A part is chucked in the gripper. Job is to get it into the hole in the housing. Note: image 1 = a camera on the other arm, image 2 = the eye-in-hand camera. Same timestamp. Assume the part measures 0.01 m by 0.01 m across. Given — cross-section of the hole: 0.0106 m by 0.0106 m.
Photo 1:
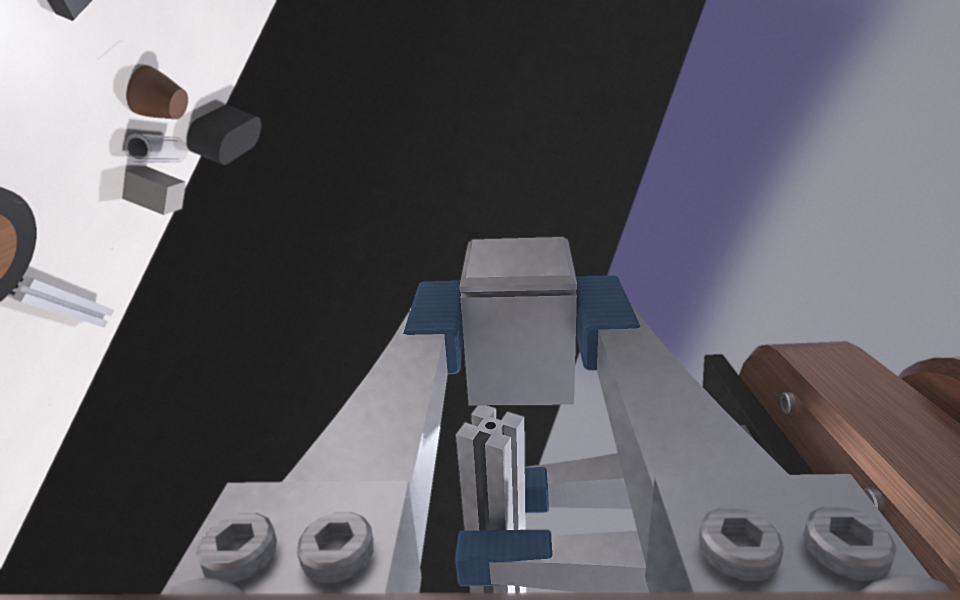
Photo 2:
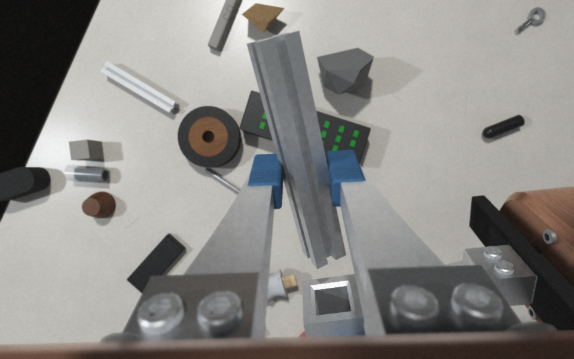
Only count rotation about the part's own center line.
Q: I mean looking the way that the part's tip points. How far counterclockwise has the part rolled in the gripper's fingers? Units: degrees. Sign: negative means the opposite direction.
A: 24
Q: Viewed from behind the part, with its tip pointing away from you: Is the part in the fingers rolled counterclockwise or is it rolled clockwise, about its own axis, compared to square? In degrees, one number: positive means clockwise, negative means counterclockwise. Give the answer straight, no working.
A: -24
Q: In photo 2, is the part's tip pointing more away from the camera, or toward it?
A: away
